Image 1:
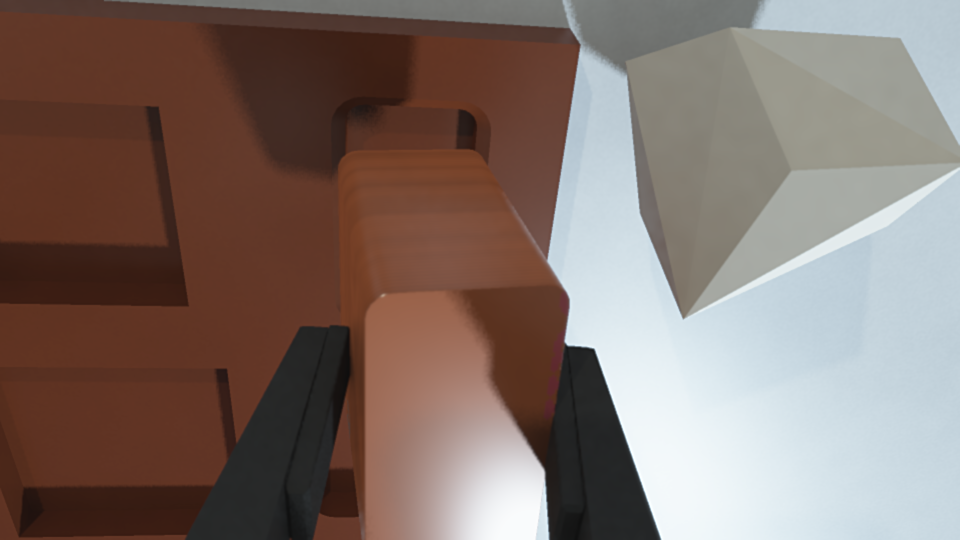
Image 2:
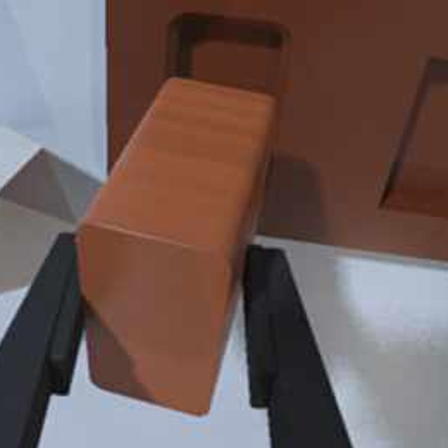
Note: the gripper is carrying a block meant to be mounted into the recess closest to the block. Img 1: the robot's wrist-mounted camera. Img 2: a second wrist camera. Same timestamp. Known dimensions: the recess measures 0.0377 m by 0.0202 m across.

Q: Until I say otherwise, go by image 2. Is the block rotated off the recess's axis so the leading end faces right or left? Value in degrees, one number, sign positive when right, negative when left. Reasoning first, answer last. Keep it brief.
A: Leading end at (211, 174)
30 mm back along its center line: (162, 300)
If it were straight, that would be at (191, 295)
The difference has a component of 27.6 px left
At about 7.05 px/mm, that's 27.6 / 7.05 = 3.9 mm
Its rear end leans asin(3.9 / 30) = 7° that way, so its leading end points right
So: 7
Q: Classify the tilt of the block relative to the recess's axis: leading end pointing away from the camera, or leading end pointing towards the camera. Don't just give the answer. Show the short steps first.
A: Leading end at (211, 174)
30 mm back along its center line: (162, 300)
If it were straight, that would be at (191, 295)
The difference has a component of 12.0 px away from the camera
At about 4.89 px/mm, that's 12.0 / 4.89 = 2.5 mm
Its rear end leans asin(2.5 / 30) = 5° that way, so its leading end points towards the camera
So: towards
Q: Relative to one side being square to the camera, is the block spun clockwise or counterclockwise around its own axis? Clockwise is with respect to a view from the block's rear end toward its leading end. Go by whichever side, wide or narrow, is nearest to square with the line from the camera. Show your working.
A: Across its leading end, its midline runs from (160, 163) to (264, 186)
Square to the camera, that would run from (161, 155) to (261, 194)
So it's rolled about 12° counterclockwise
So: counterclockwise
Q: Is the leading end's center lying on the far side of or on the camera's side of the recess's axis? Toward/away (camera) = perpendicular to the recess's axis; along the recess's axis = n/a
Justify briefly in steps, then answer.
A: Image 2: leading end at (211, 174), recess at (221, 116)
Image 1: leading end at (409, 273), recess at (408, 221)
Let g be the gap along the axis, d the offset away from image 2's camera, and s the offset to the right in image 2
s ≈ 0.1 mm
In image 2 it looks 10.7 mm out along the axis: 0.49 g + 0.87 d = 10.7
In image 1 it looks 7.4 mm out along the axis: 0.5 g - 0.86 d - 0.08 s = 7.4
Solving: g = 18.3 mm, d = 2.0 mm
So: far side
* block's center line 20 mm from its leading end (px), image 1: (433, 355)
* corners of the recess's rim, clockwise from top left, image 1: (344, 108), (479, 114), (462, 315), (347, 313)
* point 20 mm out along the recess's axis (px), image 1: (409, 292)
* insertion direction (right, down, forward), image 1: [-0.08, -0.55, 0.83]
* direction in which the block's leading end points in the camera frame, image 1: [-0.22, -0.48, 0.85]
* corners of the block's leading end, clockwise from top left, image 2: (163, 74), (280, 97), (251, 256), (157, 234)
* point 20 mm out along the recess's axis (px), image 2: (211, 170)
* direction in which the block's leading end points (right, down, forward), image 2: [0.25, -0.62, 0.74]
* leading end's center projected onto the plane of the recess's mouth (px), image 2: (220, 124)
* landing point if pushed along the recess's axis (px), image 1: (408, 210)
